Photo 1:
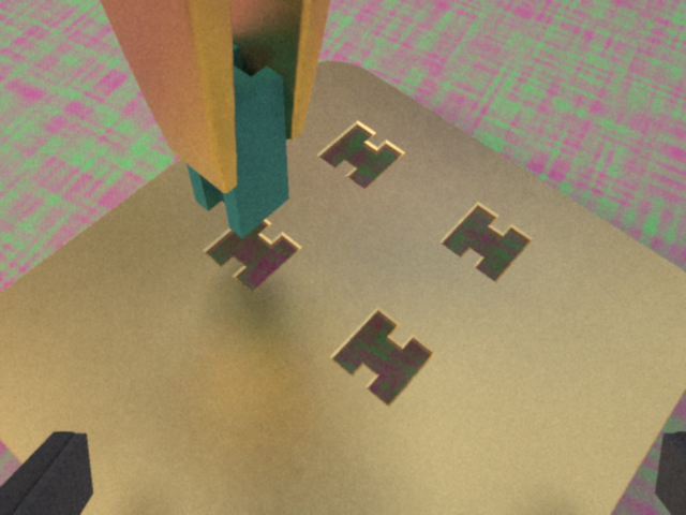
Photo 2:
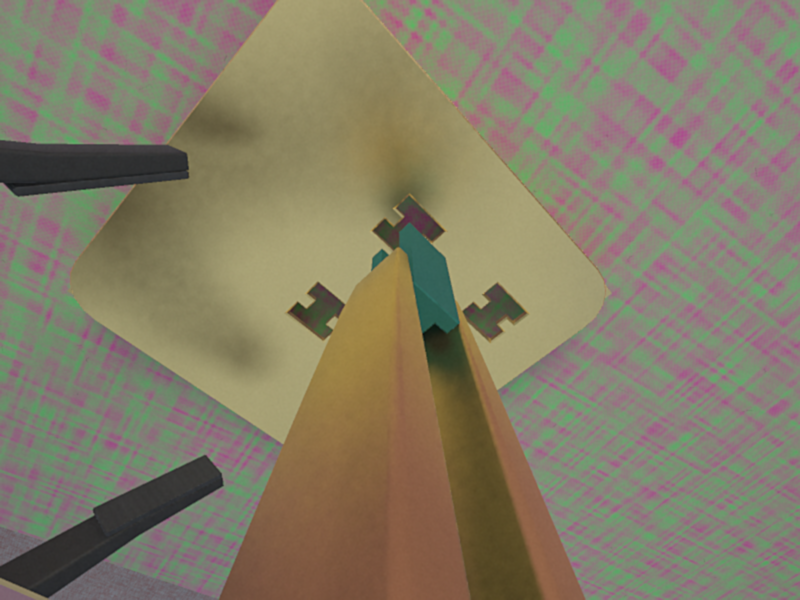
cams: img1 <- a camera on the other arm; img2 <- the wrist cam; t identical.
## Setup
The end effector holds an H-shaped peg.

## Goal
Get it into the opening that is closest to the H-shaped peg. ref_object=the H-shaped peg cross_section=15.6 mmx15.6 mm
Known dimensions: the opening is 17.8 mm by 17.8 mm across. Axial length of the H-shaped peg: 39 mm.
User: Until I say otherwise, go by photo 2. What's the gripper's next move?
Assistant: It's lined up and straight, so push it straight in.
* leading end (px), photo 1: (243, 201)
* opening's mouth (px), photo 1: (252, 249)
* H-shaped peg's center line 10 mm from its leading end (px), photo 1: (238, 174)
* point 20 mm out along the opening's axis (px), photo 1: (246, 205)
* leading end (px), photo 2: (409, 256)
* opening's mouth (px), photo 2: (408, 231)
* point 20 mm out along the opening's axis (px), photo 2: (409, 255)
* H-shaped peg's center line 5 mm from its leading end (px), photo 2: (409, 263)
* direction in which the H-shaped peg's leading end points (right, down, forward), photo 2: [-0.02, -0.49, 0.87]
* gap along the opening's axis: 22.2 mm
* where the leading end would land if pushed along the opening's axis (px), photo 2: (407, 230)
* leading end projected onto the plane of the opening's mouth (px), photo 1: (250, 250)
